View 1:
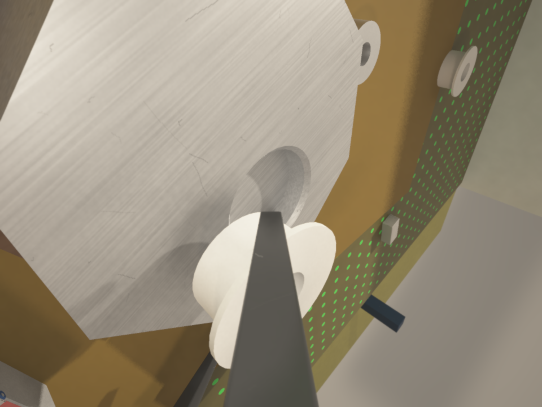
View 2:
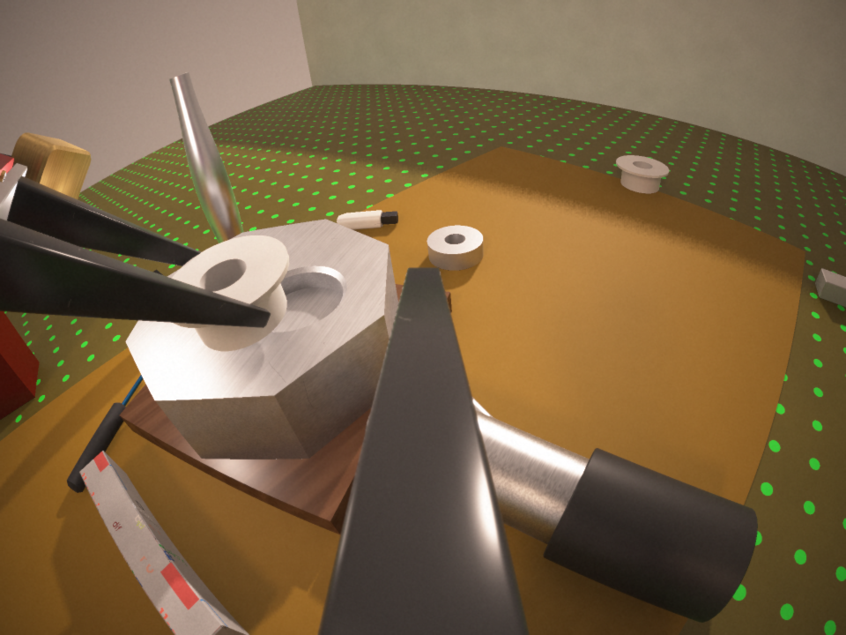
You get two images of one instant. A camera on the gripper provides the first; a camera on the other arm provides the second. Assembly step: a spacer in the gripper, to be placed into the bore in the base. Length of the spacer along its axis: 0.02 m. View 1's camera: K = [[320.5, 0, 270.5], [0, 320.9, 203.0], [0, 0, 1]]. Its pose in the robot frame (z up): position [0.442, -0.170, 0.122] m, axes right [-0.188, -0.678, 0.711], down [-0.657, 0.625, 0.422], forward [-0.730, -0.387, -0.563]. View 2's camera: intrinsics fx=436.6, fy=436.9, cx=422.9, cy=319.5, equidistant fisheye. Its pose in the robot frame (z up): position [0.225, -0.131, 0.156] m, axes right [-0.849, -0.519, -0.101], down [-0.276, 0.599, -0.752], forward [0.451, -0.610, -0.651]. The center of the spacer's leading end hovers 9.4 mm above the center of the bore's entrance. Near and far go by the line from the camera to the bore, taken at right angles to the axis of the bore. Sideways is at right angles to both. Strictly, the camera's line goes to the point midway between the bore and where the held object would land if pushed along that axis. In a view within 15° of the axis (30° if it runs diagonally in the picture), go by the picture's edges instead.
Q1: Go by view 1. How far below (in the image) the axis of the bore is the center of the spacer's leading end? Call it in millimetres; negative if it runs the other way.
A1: 23.9
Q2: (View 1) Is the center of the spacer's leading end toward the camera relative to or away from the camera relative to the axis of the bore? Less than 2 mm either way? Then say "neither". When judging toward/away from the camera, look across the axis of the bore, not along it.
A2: Toward
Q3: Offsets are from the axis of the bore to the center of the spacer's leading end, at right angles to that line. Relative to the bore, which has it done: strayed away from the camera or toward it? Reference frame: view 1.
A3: toward
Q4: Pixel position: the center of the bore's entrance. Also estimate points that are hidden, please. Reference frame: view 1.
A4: (274, 201)
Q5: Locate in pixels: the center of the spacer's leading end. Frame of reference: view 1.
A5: (240, 261)
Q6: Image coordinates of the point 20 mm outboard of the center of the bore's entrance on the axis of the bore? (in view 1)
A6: (315, 226)
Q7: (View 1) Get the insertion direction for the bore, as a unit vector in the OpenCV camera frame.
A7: [-0.71, -0.42, 0.56]
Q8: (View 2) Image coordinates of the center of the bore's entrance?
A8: (295, 296)
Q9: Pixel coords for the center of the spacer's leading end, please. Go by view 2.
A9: (242, 315)
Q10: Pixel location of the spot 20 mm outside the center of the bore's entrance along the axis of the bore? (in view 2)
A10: (282, 256)
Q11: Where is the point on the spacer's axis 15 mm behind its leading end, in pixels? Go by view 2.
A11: (227, 285)
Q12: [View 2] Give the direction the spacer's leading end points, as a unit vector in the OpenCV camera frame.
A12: [0.11, 0.72, 0.68]
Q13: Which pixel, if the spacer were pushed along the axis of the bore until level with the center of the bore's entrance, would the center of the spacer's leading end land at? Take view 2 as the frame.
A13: (250, 333)
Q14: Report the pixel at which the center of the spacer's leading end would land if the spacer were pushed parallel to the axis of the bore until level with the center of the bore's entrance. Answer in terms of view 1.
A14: (223, 246)
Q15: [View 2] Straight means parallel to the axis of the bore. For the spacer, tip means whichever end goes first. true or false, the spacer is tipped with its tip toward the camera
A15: false
